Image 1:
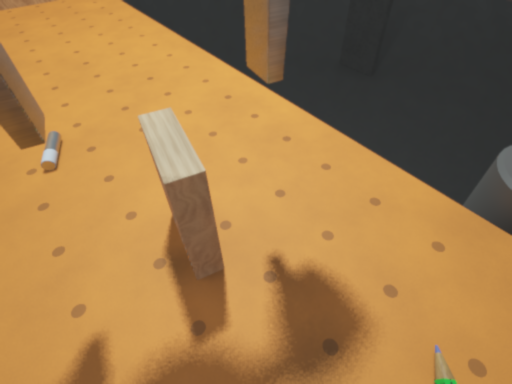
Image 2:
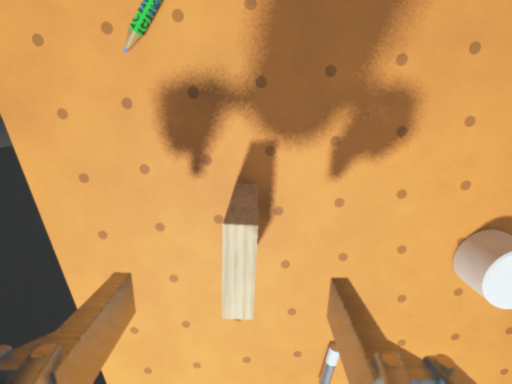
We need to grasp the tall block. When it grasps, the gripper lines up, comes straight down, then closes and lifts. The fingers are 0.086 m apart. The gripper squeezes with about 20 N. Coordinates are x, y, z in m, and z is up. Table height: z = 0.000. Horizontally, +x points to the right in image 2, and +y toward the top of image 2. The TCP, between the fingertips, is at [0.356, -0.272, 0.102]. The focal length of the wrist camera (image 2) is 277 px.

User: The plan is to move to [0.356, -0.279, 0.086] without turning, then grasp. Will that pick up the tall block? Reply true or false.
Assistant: false

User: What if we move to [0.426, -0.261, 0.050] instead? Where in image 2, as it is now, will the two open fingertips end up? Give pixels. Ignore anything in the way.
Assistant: [282, 224] and [423, 227]

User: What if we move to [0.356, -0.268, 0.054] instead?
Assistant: [167, 237] and [309, 240]
